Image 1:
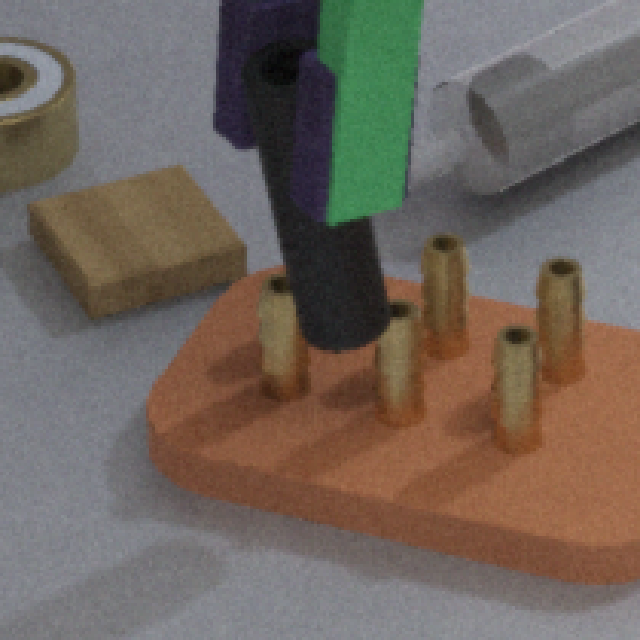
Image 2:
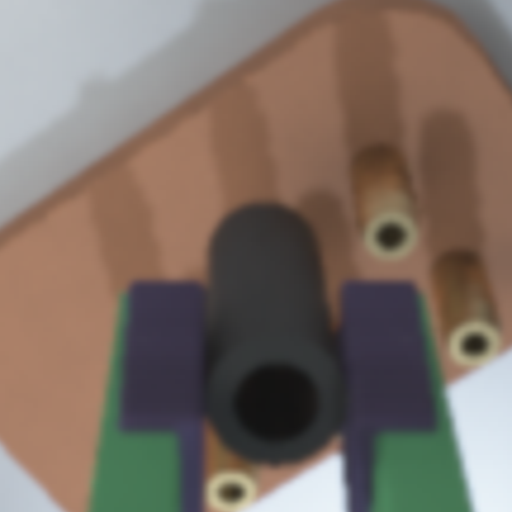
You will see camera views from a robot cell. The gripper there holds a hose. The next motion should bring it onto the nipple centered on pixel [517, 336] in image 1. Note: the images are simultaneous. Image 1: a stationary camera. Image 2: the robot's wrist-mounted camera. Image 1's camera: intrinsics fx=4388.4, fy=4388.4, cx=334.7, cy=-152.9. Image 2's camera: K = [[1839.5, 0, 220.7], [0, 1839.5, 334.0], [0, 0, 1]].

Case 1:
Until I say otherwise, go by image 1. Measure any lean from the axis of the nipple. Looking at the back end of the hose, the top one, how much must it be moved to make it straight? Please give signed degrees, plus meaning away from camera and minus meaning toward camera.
+5°

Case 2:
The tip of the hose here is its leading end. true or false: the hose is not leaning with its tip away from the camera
false

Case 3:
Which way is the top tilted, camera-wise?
Toward the camera.

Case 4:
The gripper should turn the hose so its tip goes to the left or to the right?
So the tip goes to the left.

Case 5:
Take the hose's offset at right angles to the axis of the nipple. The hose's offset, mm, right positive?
-20.9 mm

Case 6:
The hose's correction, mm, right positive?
20.9 mm

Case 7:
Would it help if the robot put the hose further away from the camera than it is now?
No

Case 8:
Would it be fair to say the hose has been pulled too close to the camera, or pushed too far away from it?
pushed
